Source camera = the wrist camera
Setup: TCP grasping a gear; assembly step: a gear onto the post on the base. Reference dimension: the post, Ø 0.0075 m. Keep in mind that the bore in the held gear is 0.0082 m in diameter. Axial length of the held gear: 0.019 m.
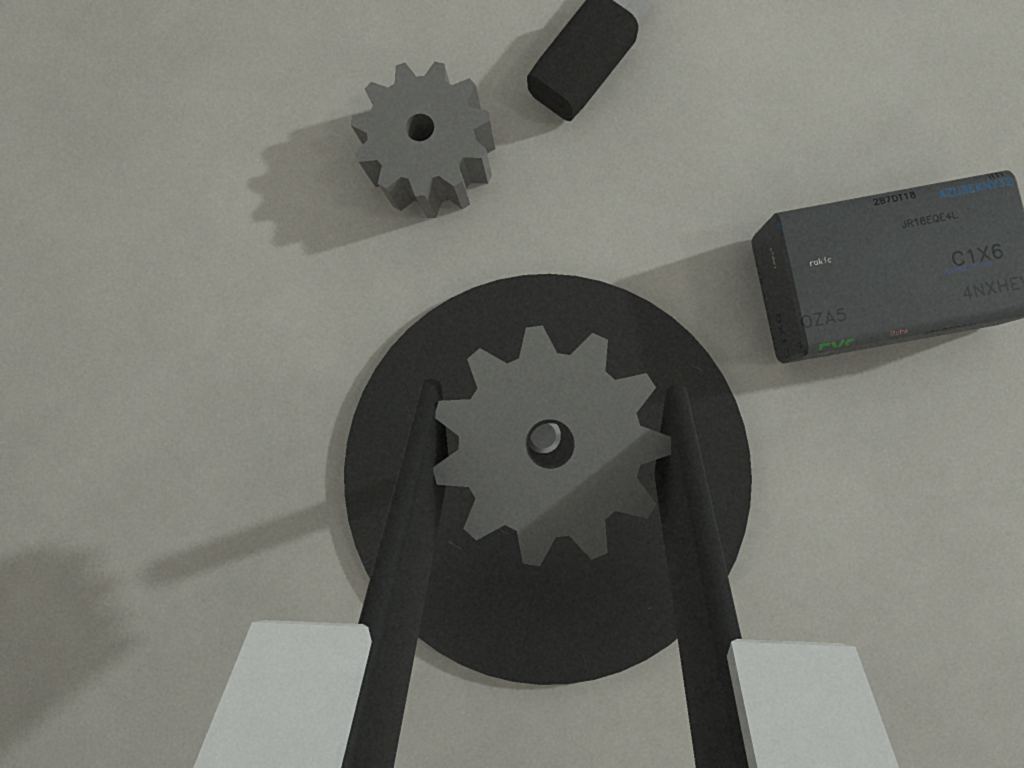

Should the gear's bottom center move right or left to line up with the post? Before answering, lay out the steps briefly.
Bottom at (550, 444), post at (543, 435)
Gap along the axis ≈ 13.4 mm
Pushed straight on, it lands at (550, 444)
Its miss has a component of 7.1 px right
Scale that way ≈ 4.72 px/mm
Offset = 7.1 / 4.72 = 1.5 mm
Answer: left
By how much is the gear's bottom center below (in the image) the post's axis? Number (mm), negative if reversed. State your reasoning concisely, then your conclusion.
Bottom at (550, 444), post at (543, 435)
Gap along the axis ≈ 13.4 mm
Pushed straight on, it lands at (550, 444)
Its miss has a component of 9.2 px down in the image
Scale that way ≈ 4.74 px/mm
Offset = 9.2 / 4.74 = 1.9 mm
Answer: +1.9
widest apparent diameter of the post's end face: 26 px
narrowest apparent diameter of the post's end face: 25 px
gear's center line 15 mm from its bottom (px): (549, 444)
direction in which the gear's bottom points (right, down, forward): [0.05, 0.10, 0.99]
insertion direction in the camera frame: [0.05, 0.10, 0.99]
